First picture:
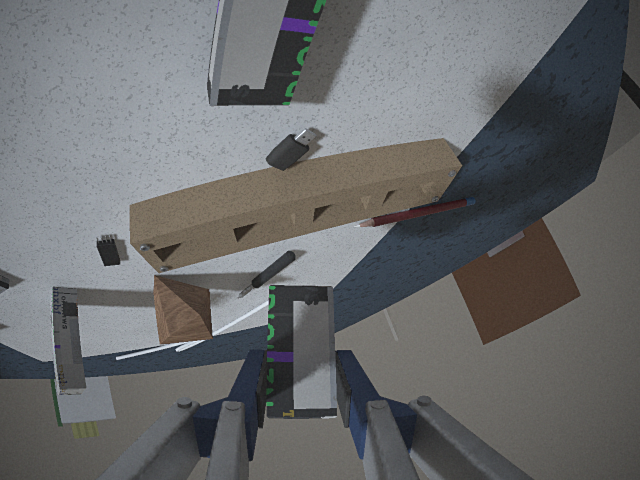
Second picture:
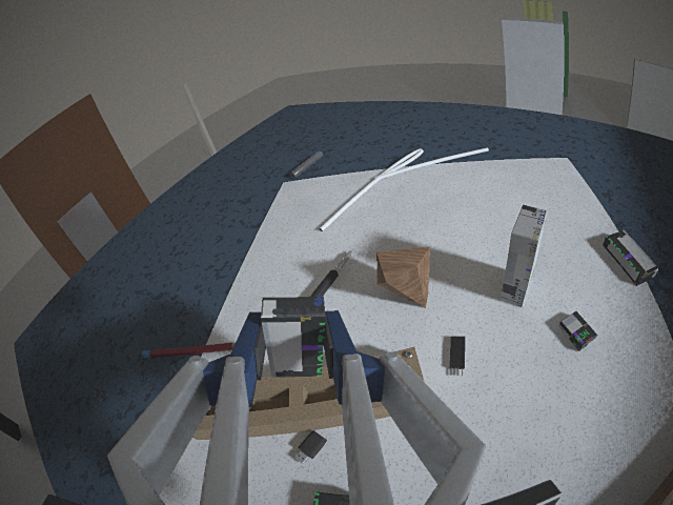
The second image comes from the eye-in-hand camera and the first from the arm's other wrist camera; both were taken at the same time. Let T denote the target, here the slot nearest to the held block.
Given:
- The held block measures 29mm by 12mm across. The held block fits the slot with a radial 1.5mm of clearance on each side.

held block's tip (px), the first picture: (300, 289)
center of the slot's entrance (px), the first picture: (265, 228)
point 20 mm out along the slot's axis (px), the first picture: (275, 262)
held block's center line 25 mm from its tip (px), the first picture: (300, 341)
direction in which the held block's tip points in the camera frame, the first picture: [-0.02, -0.89, 0.45]
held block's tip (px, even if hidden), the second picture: (296, 368)
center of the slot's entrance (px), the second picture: (325, 391)
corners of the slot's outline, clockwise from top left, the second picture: (302, 385), (347, 377), (349, 396), (303, 404)
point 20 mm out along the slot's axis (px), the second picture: (316, 378)
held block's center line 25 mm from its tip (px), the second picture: (295, 346)
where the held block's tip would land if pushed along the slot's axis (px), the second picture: (314, 392)
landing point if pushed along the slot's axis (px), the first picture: (280, 224)
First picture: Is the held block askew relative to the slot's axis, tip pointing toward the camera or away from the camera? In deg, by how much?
3° away
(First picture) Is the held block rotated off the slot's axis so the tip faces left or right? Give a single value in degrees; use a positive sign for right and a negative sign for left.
+18
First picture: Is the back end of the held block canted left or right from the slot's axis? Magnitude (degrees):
18° left
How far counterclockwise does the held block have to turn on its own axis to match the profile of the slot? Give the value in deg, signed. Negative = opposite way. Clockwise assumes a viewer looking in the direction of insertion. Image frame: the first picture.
0
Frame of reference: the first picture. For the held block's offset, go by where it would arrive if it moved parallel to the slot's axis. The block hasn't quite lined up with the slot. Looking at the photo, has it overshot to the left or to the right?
It has overshot to the right.
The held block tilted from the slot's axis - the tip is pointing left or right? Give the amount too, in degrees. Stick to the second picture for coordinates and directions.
18° left
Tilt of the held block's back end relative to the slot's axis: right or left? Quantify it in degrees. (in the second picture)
18° right
